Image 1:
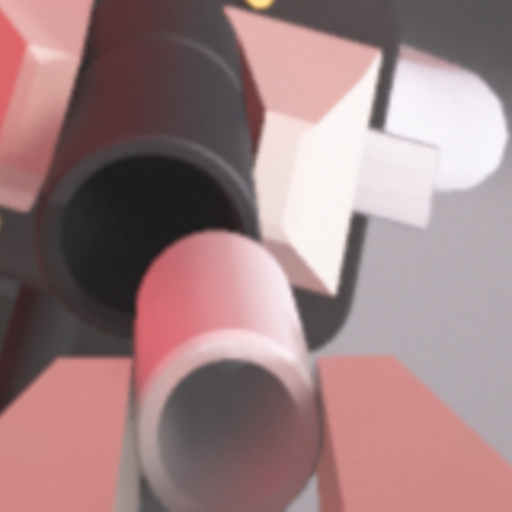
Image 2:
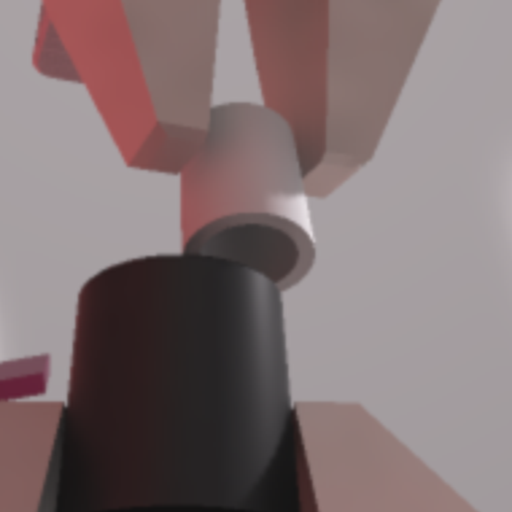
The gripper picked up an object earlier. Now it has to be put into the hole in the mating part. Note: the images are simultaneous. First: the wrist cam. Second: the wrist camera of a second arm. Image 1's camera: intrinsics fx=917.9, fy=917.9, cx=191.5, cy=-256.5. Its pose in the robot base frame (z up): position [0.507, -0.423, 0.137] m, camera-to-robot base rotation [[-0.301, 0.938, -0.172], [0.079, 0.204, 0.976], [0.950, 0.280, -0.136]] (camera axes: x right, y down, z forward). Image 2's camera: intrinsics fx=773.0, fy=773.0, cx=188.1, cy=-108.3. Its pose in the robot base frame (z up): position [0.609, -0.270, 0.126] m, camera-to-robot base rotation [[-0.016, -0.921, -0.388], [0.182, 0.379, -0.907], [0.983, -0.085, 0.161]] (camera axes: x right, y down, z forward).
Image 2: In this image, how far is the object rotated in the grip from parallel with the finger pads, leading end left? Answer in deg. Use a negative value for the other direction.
4
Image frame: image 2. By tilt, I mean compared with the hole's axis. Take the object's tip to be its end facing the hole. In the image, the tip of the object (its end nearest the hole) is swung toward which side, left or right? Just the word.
right
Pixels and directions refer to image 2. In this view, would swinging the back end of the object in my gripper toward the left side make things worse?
Yes
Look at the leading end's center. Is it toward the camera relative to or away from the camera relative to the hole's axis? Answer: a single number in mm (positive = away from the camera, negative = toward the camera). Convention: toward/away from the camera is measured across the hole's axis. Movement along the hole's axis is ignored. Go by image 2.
-2.4
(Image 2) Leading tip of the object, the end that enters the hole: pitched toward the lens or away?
Toward the lens
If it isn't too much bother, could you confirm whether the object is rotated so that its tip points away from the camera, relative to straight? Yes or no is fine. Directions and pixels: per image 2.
No
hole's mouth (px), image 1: (148,242)
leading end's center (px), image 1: (215,312)
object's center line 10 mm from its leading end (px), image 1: (223,380)
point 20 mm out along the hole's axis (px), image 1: (137,425)
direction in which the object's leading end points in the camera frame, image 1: [-0.04, 0.06, 1.00]
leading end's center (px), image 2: (248,257)
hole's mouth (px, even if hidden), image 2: (180,299)
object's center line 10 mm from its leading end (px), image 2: (240,182)
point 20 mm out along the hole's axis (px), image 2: (181,134)
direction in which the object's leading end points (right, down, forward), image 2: [0.03, 0.48, -0.88]
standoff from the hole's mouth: 3.2 mm
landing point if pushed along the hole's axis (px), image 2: (250,288)
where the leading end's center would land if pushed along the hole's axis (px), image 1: (214,287)
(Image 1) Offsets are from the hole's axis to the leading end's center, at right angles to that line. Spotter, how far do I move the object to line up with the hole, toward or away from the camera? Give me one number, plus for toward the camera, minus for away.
+4.7 mm
